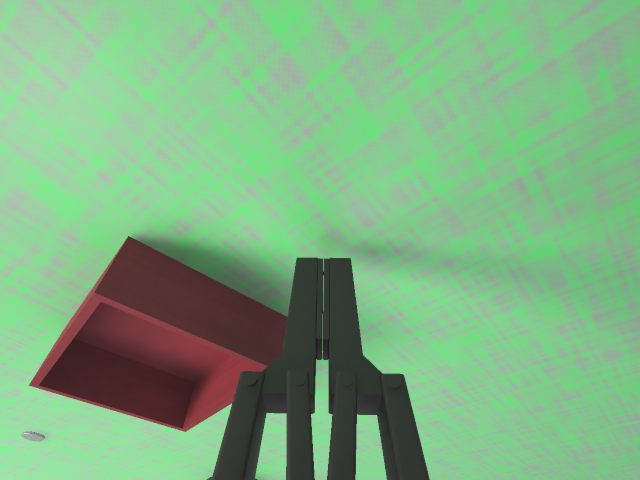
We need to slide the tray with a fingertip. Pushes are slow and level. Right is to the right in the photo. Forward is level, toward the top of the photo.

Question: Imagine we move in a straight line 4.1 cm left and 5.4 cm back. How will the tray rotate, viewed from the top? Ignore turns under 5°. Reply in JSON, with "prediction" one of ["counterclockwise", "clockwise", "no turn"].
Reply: {"prediction": "clockwise"}

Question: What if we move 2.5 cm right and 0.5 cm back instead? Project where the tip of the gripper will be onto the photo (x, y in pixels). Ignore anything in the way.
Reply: [378, 277]
